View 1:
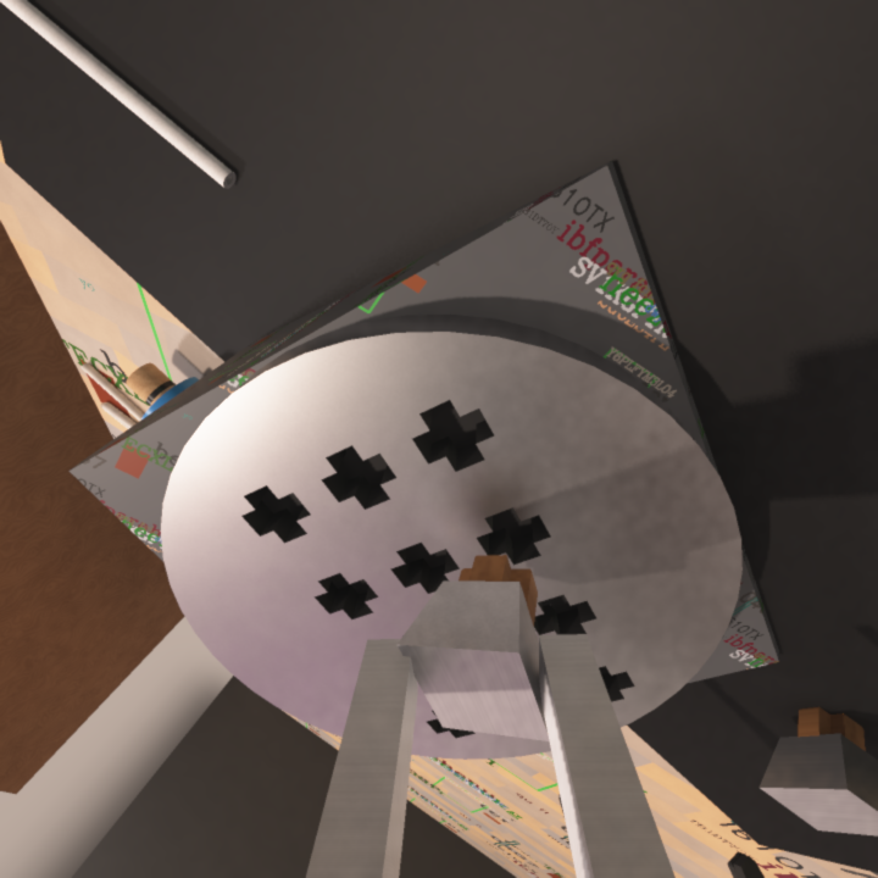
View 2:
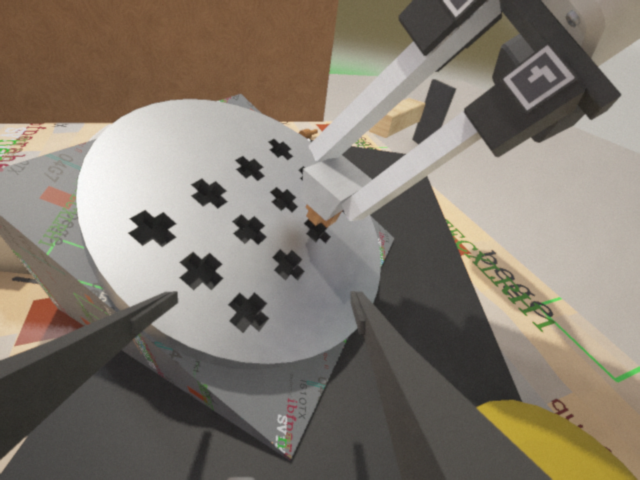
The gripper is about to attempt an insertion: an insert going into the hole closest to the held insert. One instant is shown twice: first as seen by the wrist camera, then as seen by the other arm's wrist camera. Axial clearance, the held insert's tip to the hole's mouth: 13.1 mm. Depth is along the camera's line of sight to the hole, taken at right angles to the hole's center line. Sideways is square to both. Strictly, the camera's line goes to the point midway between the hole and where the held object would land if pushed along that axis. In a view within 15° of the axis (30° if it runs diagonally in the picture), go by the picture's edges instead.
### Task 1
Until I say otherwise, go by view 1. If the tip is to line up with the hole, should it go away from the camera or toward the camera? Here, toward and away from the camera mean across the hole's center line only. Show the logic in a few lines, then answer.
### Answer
View 1: tip at [499, 578], hole at [513, 537]
View 2: tip at [320, 215], hole at [317, 230]
Let g be the gap along the axis, d the offset away from view 1's camera, and s the offset to the right in view 1
s ≈ -4.6 mm
In view 1 it looks 11.3 mm out along the axis: 0.65 g + 0.76 d + 0.02 s = 11.3
In view 2 it looks 8.1 mm out along the axis: 0.73 g - 0.65 d - 0.23 s = 8.1
Solving: g = 13.1 mm, d = 3.8 mm
Final answer: toward

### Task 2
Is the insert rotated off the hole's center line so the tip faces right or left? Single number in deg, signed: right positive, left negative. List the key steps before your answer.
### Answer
Tip at [499, 578]
30 mm back along its center line: [479, 679]
If it were straight, that would be at [503, 674]
The difference has a component of 25.1 px left
At about 4.3 px/mm, that's 25.1 / 4.3 = 5.8 mm
Its rear end leans asin(5.8 / 30) = 11° that way, so its tip points right
Final answer: 11

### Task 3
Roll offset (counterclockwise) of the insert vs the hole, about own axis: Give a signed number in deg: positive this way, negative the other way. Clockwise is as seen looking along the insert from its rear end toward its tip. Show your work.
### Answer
Across its tip, its midline runs from [467, 578] to [533, 579]
Matched to the hole, that would run from [470, 583] to [531, 574]
So it's rolled about 12° clockwise
Final answer: -12

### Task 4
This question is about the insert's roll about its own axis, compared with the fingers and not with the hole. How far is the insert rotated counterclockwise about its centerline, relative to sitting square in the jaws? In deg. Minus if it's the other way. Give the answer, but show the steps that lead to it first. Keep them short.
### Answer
Across its tip, its midline runs from [467, 578] to [533, 579]
Square in the fingers, that would run from [466, 573] to [534, 584]
So it's rolled about 13° counterclockwise
Final answer: 13

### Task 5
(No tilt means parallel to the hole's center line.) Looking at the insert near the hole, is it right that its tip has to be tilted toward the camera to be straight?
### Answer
No

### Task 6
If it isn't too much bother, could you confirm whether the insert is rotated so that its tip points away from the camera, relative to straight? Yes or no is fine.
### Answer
No

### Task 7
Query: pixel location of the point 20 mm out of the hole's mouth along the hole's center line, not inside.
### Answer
[517, 587]

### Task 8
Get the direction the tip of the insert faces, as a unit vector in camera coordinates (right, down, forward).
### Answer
[0.26, -0.57, 0.78]

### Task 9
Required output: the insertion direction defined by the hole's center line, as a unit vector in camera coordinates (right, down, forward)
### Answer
[0.08, -0.49, 0.87]

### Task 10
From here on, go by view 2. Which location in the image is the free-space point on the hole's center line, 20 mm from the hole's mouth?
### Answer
[333, 214]

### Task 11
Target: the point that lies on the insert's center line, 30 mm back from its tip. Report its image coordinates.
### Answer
[338, 180]

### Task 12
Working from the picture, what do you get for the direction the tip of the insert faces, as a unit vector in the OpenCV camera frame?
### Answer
[-0.34, 0.62, 0.71]

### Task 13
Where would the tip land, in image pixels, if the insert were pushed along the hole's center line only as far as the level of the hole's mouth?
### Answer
[310, 225]

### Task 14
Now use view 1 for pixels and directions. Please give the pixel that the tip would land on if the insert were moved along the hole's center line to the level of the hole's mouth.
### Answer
[498, 547]
